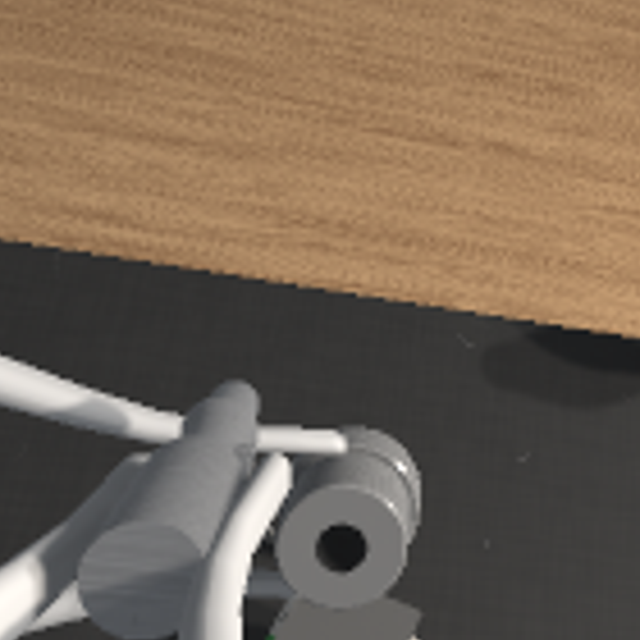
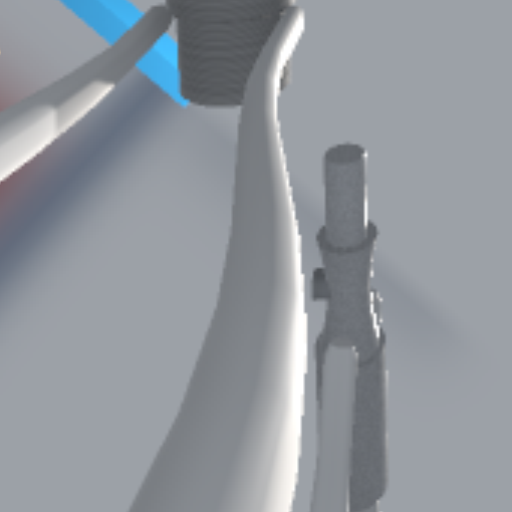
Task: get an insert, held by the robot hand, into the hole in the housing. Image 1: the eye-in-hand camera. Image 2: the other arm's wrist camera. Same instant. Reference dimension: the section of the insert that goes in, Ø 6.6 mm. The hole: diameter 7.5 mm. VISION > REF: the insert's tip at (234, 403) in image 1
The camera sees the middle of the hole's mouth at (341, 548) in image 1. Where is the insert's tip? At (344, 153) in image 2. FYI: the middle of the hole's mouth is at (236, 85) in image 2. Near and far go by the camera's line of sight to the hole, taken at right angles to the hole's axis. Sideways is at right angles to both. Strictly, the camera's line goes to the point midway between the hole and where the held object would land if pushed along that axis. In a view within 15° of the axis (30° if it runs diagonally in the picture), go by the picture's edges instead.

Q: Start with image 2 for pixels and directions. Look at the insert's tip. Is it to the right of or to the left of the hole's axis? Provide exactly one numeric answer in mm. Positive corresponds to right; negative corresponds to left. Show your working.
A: Tip at (344, 153), hole at (236, 85)
Gap along the axis ≈ 4.5 mm
Pushed straight in, it lands at (344, 125)
Its miss has a component of 106.4 px right
Scale that way ≈ 6.13 px/mm
Offset = 106.4 / 6.13 = 17.4 mm
Final answer: 17.4

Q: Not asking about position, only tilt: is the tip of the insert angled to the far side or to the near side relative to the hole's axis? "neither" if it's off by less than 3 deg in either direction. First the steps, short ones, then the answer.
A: Tip at (344, 153)
50 mm back along its center line: (353, 439)
If it were straight, that would be at (351, 446)
The difference has a component of 6.2 px to the far side
At about 5.14 px/mm, that's 6.2 / 5.14 = 1.2 mm
Its rear end leans asin(1.2 / 50) = 1° that way, so its tip points to the near side
Final answer: neither

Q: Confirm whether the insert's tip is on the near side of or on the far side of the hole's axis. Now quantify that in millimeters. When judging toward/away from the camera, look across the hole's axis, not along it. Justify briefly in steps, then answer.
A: Image 2: tip at (344, 153), hole at (236, 85)
Image 1: tip at (234, 403), hole at (341, 548)
Let g be the gap along the axis, d the offset away from image 2's camera, and s the offset to the right in image 2
s ≈ 17.3 mm
In image 2 it looks 12.3 mm out along the axis: 0.93 g - 0.36 d + 0.02 s = 12.3
In image 1 it looks -18.1 mm across the axis (right is positive): 0.99 d + 0.15 s = -18.1
Solving: g = 4.8 mm, d = -20.9 mm
Final answer: Near side, 20.9 mm
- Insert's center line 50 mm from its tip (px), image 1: (160, 548)
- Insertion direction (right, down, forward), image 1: [-0.14, -0.13, 0.98]
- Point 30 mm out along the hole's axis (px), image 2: (242, 244)
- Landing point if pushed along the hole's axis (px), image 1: (240, 394)

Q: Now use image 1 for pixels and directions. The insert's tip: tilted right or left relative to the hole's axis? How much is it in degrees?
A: Left, 1 deg
